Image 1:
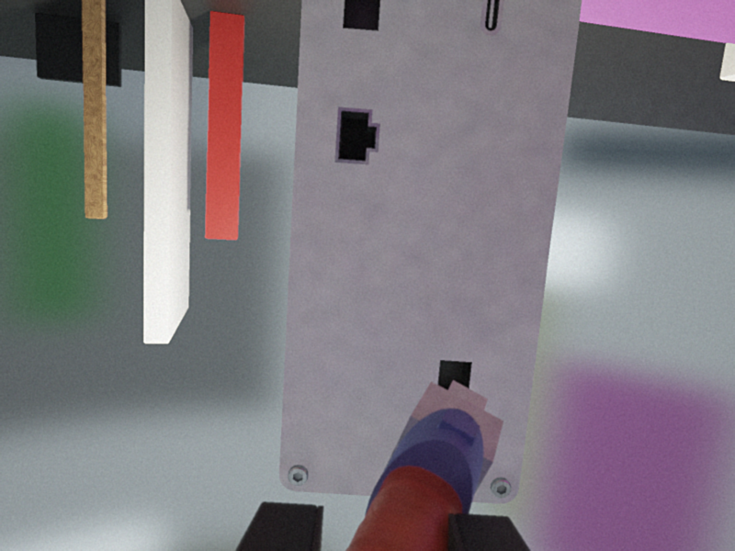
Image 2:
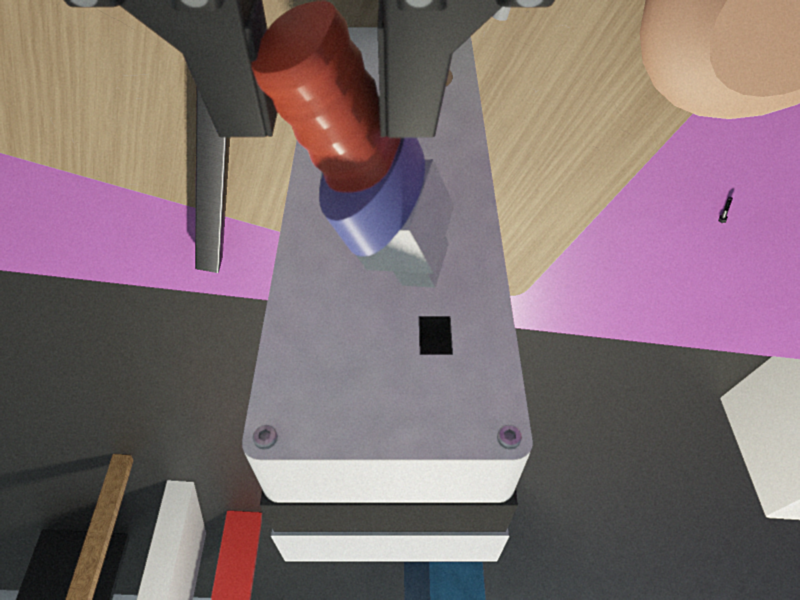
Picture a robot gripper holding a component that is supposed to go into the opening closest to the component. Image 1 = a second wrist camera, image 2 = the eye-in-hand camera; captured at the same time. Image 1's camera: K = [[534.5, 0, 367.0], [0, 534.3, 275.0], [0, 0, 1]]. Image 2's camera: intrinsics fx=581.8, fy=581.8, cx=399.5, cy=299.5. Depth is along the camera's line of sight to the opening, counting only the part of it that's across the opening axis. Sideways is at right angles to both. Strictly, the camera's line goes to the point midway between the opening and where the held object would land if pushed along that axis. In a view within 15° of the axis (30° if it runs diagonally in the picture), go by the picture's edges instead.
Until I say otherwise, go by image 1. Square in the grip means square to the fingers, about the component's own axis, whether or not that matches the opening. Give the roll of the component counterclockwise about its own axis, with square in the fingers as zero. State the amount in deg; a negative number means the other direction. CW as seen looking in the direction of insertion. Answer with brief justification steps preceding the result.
Across its tip, its midline runs from [443, 401] to [475, 419]
Square in the fingers, that would run from [442, 405] to [477, 414]
So it's rolled about 18° clockwise
Answer: -18

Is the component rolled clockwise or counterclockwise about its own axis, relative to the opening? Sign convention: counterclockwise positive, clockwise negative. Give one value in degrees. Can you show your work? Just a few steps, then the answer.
Across its tip, its midline runs from [443, 401] to [475, 419]
Matched to the opening, that would run from [442, 406] to [477, 414]
So it's rolled about 19° clockwise
Answer: -19

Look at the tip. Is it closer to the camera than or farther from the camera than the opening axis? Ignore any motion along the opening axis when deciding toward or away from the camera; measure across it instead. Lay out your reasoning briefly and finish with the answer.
Image 1: tip at [459, 410], opening at [453, 383]
Image 2: tip at [426, 265], opening at [435, 335]
Let g be the gap along the axis, d the offset away from image 1's camera, and s the offset to the right in image 1
s ≈ -1.5 mm
In image 1 it looks 6.0 mm out along the axis: 0.39 g + 0.92 d + 0.01 s = 6.0
In image 2 it looks 16.4 mm out along the axis: 0.58 g - 0.67 d + 0.46 s = 16.4
Solving: g = 24.8 mm, d = -4.0 mm
Answer: Closer

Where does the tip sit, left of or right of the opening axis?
Left

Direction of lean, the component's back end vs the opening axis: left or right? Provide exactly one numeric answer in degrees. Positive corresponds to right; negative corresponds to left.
-21

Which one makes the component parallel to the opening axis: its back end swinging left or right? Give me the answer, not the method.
Right
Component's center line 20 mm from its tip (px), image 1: [439, 456]
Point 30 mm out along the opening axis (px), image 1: [476, 432]
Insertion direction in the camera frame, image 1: [-0.01, -0.17, 0.99]
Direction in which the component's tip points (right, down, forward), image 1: [0.35, -0.23, 0.91]
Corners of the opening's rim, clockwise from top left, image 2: [418, 315], [450, 315], [453, 355], [419, 355]
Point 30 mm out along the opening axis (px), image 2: [441, 260]
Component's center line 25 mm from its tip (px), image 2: [387, 198]
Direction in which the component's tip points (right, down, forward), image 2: [0.35, 0.50, 0.79]
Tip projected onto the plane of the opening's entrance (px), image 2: [423, 326]
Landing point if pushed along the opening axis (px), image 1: [443, 372]

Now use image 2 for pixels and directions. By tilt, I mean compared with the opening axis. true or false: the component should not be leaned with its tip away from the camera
true

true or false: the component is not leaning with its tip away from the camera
false
